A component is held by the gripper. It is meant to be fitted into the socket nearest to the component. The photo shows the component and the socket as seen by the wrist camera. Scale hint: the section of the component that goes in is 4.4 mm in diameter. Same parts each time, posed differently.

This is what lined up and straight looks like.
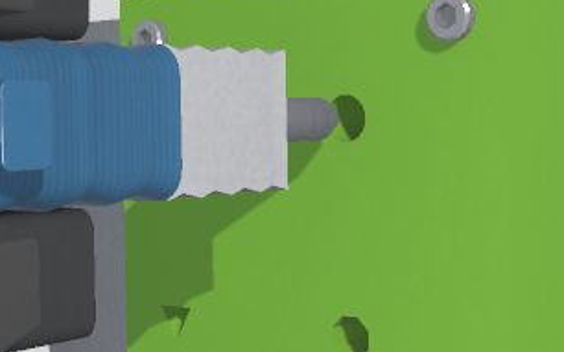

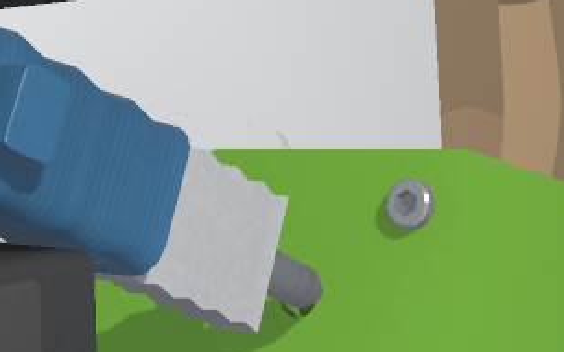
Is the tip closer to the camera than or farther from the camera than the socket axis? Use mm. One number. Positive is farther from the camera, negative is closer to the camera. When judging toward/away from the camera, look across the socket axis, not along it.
-3.3
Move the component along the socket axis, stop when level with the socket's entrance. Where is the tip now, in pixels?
(324, 294)

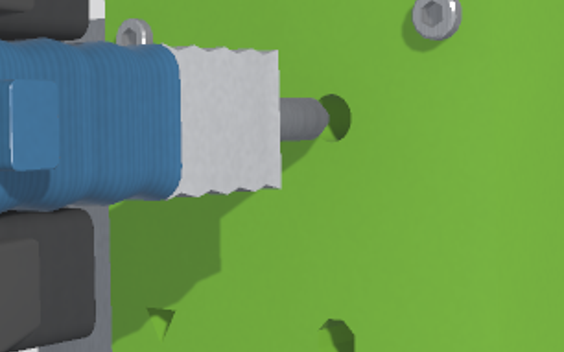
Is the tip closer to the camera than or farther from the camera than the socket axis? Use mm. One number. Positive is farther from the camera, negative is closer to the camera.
1.3
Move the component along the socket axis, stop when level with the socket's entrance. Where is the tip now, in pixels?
(321, 118)

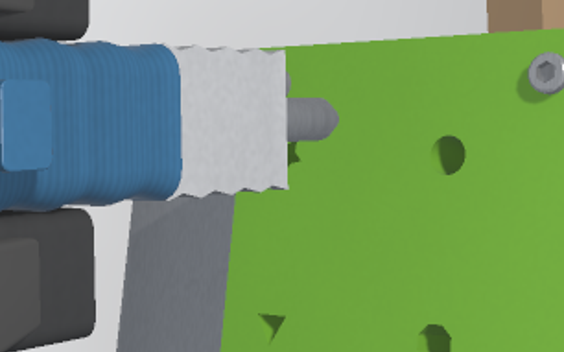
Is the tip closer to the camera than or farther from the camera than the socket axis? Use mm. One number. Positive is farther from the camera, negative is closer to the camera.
-3.3
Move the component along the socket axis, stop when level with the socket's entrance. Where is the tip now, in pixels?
(470, 161)

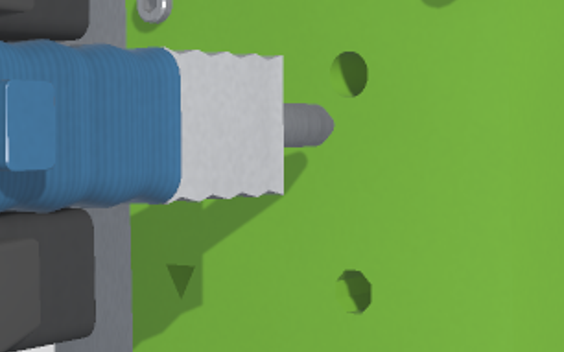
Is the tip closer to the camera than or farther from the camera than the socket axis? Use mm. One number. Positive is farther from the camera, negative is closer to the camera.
-0.2
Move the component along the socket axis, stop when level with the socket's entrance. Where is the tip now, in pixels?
(349, 124)

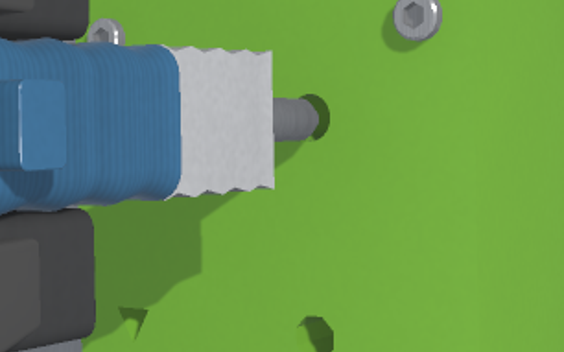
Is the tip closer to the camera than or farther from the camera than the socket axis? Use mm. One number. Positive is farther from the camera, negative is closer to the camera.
-0.1
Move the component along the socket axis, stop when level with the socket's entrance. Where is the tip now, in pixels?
(311, 119)
